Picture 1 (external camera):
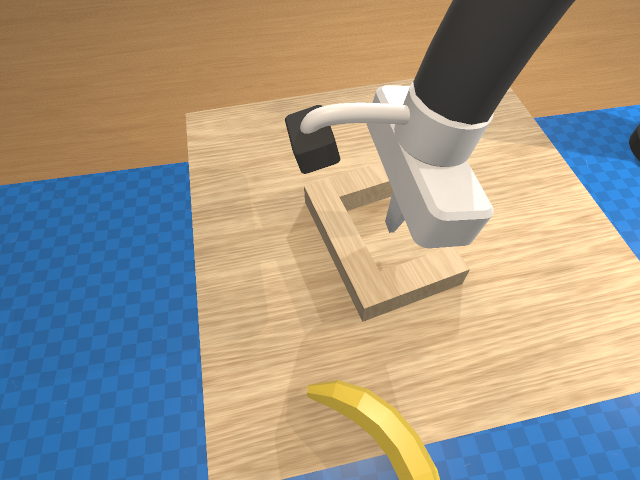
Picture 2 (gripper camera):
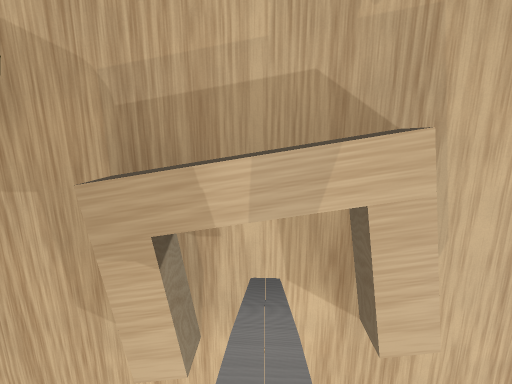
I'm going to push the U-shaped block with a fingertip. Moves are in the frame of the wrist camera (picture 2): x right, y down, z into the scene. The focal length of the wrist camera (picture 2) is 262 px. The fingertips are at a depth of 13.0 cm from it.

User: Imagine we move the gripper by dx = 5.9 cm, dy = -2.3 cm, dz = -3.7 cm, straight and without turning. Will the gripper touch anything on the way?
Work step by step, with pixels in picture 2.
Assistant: Path of the gripper's tip: (265, 281) to (436, 252)
Height above the table: 2.0 cm to 4.9 cm
Nothing is in the way.
Answer: No.

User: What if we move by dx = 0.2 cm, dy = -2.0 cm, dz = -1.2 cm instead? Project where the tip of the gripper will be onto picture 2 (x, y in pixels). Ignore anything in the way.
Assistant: (270, 246)
